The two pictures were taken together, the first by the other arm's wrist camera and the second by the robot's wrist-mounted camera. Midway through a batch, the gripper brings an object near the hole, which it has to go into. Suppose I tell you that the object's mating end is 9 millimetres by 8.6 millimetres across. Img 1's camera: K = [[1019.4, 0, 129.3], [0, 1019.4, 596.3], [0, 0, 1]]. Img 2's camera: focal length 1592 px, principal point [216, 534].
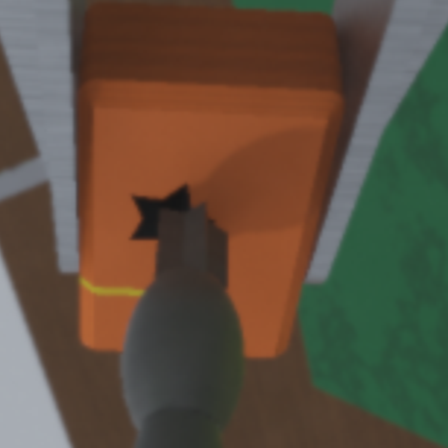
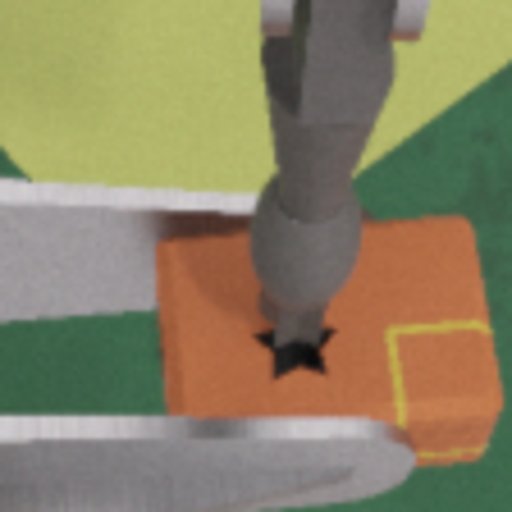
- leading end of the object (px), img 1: [189, 228]
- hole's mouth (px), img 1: [168, 220]
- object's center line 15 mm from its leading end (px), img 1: [185, 321]
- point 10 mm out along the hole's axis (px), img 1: [167, 280]
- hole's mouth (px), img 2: [296, 344]
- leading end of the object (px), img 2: [294, 321]
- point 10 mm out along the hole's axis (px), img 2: [301, 305]
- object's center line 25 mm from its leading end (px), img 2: [307, 217]
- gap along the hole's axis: 1.4 mm
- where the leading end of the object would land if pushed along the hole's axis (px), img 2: [293, 326]
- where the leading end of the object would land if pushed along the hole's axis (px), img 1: [189, 220]

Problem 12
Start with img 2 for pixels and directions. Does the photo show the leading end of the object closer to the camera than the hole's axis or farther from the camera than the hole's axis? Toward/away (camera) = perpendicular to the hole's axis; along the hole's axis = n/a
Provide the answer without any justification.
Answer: farther

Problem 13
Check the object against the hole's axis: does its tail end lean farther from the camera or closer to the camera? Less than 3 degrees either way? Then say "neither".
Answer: neither

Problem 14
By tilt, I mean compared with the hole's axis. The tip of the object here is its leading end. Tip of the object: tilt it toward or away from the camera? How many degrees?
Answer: Toward, 2°

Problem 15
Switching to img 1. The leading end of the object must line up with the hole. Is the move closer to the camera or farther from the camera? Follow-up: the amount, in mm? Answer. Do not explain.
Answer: 0.1 mm closer
